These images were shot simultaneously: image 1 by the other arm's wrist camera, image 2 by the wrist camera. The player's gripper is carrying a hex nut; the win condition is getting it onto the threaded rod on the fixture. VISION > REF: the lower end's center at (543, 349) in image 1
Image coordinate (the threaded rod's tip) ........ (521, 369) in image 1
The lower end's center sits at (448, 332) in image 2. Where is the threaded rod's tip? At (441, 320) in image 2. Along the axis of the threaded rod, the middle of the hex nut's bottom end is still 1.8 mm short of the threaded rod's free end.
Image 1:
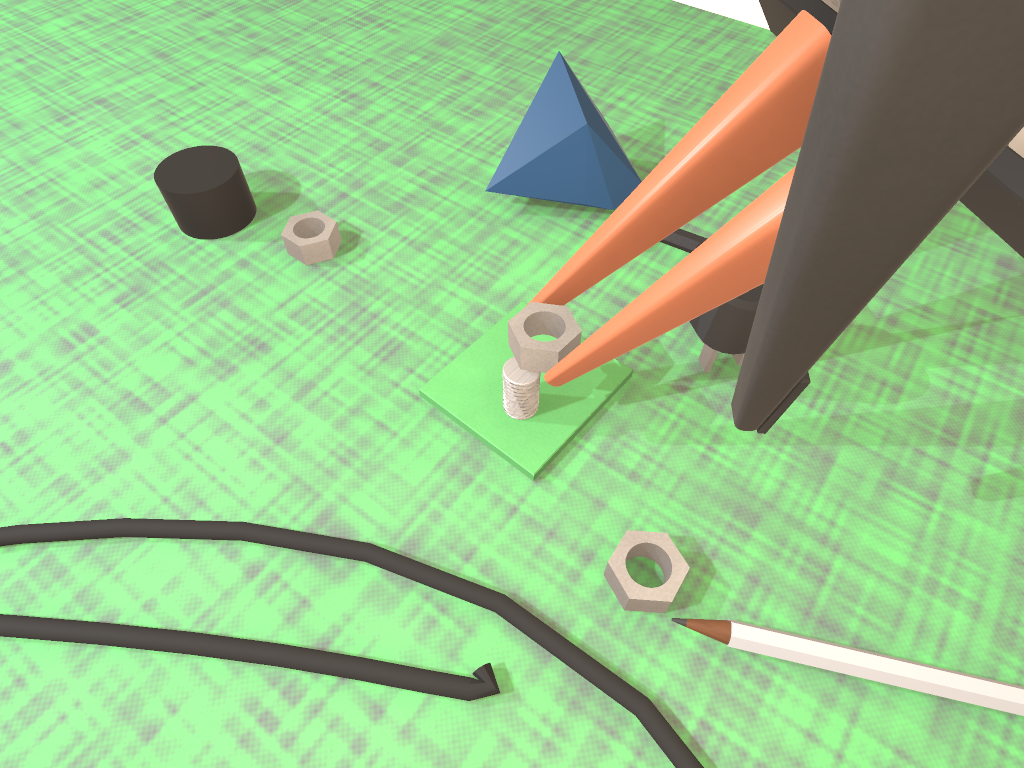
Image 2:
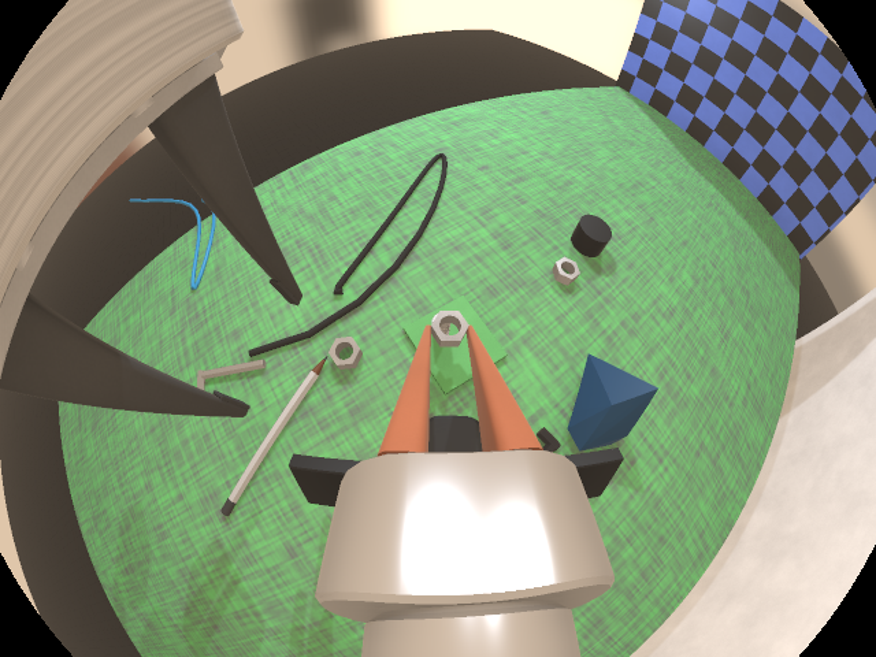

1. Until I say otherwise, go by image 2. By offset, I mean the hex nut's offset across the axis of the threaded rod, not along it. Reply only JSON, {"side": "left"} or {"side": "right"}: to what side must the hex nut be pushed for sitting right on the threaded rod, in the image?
{"side": "left"}

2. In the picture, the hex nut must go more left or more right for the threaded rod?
More left

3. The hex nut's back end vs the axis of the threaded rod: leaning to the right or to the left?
right

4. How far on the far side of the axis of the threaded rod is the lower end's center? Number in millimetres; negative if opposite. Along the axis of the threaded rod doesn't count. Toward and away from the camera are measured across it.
-8

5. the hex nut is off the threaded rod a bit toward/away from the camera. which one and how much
toward, 8 mm

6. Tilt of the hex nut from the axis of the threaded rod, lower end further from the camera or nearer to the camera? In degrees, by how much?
0.0°
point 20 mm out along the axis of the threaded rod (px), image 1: (522, 325)
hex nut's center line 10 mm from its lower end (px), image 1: (544, 326)
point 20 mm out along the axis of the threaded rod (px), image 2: (442, 305)
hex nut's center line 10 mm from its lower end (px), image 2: (450, 325)
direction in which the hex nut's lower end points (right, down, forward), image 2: [-0.07, 0.41, 0.91]
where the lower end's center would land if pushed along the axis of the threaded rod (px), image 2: (448, 333)
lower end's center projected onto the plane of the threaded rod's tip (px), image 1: (543, 353)

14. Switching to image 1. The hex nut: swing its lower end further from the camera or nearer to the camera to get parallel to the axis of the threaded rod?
further

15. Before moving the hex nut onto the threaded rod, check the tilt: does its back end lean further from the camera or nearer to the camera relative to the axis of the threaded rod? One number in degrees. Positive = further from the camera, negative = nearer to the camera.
2.8
